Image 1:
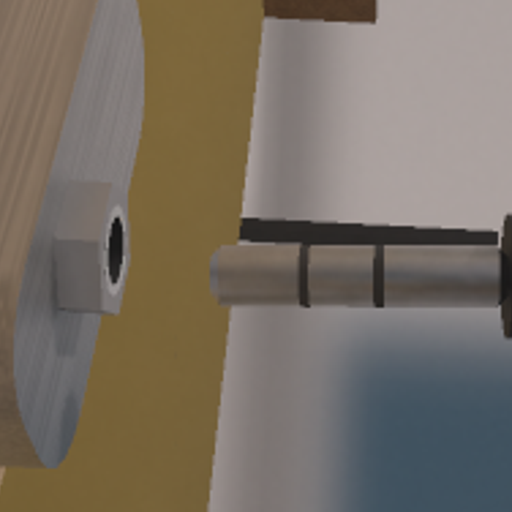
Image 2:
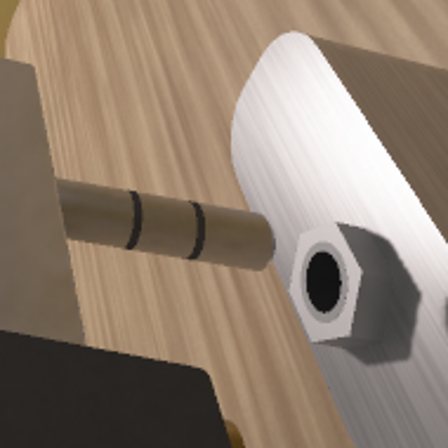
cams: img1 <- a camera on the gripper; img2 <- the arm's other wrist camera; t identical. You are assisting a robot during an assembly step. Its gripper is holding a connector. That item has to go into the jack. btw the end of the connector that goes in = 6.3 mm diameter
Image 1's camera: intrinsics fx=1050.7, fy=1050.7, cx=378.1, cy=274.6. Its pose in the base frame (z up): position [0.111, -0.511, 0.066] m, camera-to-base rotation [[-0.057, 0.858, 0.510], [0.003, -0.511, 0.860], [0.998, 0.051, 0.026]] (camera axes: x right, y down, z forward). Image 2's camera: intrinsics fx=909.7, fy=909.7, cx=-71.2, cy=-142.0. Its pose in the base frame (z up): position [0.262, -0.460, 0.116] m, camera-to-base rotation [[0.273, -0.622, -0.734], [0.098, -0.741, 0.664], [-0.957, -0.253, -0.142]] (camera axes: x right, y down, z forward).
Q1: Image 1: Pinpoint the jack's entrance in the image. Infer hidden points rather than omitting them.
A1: (115,250)

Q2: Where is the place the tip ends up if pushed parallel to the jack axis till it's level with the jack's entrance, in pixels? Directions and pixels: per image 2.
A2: (337,258)

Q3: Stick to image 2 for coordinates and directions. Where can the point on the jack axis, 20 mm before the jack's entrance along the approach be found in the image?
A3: (169,249)

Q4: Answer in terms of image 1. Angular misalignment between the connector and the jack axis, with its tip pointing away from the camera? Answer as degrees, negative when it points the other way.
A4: +2

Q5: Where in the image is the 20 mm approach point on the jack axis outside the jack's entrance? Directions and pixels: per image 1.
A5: (317,260)

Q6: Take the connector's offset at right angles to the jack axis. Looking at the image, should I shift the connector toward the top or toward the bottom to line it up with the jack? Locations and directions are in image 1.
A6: Shift it toward the top of the image.

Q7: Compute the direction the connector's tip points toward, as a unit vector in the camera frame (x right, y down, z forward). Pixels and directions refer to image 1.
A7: [-1.00, 0.00, 0.02]

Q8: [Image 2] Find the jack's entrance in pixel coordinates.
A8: (323,281)

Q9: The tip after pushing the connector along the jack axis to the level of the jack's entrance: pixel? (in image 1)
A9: (121,270)

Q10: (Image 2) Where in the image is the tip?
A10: (265,243)

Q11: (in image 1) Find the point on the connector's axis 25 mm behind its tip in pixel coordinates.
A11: (457,276)

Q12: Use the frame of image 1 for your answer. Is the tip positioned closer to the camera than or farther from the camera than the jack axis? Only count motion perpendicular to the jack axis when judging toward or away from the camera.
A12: Farther

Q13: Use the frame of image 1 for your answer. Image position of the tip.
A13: (213,275)

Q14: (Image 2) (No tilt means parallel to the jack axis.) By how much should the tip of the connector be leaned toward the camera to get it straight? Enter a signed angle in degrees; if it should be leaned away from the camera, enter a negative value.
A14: -3°

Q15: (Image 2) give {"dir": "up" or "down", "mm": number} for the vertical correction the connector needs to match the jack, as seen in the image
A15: {"dir": "down", "mm": 2.8}

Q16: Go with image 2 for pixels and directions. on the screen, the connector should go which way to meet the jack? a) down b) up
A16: a
